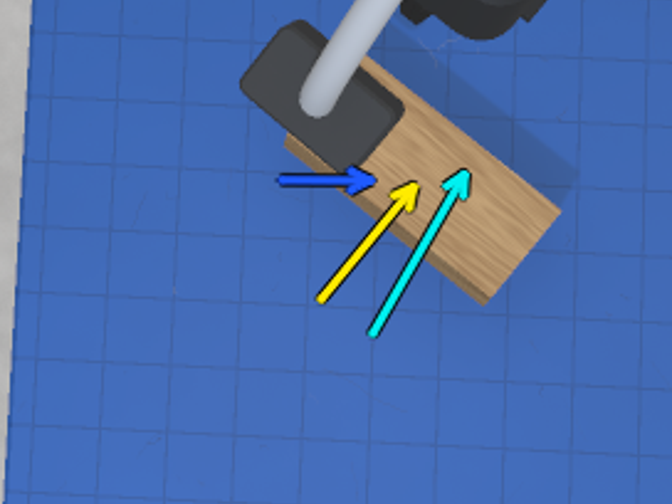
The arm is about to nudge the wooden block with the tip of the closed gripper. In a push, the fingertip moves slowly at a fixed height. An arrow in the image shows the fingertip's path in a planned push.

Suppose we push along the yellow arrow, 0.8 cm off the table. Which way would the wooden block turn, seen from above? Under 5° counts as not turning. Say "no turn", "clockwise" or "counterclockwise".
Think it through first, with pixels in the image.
The push goes from (321, 299) to (414, 186).
In the image, it goes mostly up.
The center of mass is at (420, 178).
The push's line passes through the center of mass.
Pushing up, through the center of mass, slides it with almost no turn.
Answer: no turn
